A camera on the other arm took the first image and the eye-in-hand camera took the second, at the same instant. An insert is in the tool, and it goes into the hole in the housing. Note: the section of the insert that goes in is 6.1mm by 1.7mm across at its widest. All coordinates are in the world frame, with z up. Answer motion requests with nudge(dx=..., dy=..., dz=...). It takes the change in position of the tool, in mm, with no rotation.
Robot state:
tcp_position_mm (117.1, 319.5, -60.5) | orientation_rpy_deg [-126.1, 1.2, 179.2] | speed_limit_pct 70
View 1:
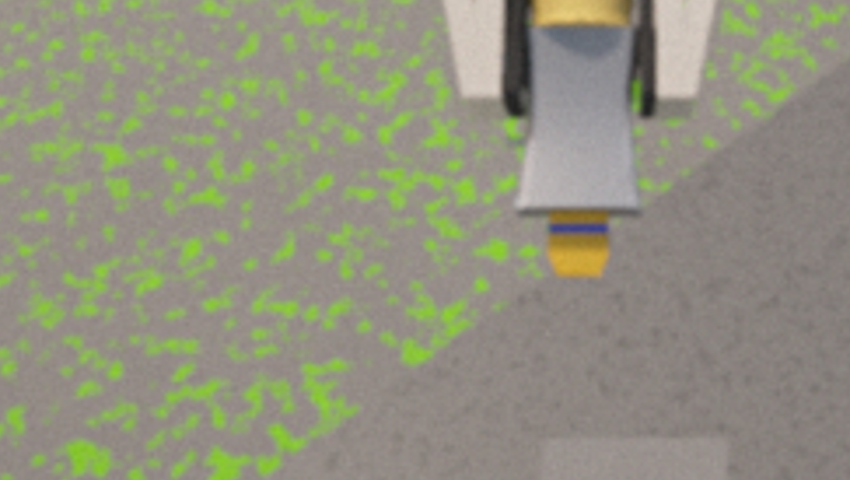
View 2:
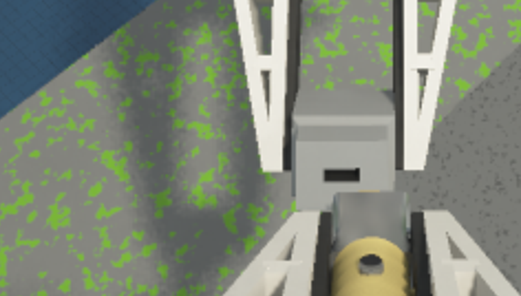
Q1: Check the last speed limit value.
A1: 70%
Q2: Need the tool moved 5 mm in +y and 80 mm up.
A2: nudge(dx=0.0, dy=5.0, dz=80.0)
